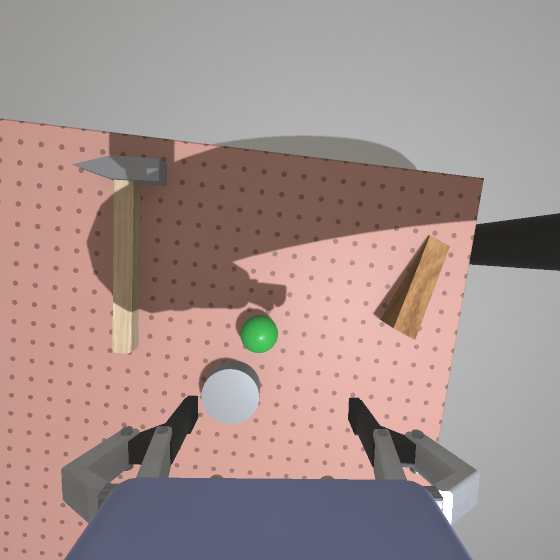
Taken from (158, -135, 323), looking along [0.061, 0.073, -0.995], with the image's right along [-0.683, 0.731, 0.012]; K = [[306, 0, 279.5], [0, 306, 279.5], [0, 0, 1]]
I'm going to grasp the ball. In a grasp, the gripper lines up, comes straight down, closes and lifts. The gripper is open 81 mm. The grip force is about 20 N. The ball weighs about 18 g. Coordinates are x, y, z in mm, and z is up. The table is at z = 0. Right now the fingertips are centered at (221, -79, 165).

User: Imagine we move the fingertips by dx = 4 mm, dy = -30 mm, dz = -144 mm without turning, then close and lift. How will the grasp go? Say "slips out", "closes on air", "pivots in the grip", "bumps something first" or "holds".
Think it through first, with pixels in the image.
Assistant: Open fingertips: (209, 317) and (290, 318)
Their height above the table: 21 mm
Way in: clear.
The fingers overlap it by 14 mm from their tips.
They meet a corner or a slope.
That's too steep for friction to hold.
Answer: slips out

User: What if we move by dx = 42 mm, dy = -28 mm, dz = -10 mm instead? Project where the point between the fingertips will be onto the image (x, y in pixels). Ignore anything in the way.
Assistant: (187, 419)

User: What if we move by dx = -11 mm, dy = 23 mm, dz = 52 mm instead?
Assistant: (338, 497)
